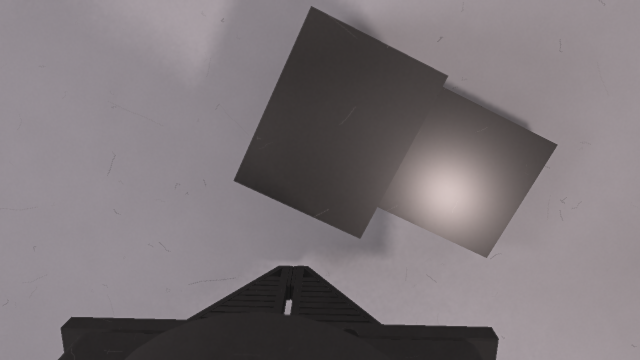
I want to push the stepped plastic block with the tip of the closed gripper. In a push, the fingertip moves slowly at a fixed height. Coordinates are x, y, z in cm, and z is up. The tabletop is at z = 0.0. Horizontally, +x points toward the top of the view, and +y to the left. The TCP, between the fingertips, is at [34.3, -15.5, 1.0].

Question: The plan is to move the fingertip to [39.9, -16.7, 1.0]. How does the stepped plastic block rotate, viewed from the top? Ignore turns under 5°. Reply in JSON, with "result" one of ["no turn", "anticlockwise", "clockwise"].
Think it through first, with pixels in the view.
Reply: The push goes from [293, 272] to [326, 116].
In the view, it goes mostly up.
The center of mass is at [373, 133]. Projected to the push's height, it's at [369, 128].
The push's line passes left of the center of mass.
Pushing up, left of the center of mass, turns it clockwise.
Answer: {"result": "clockwise"}
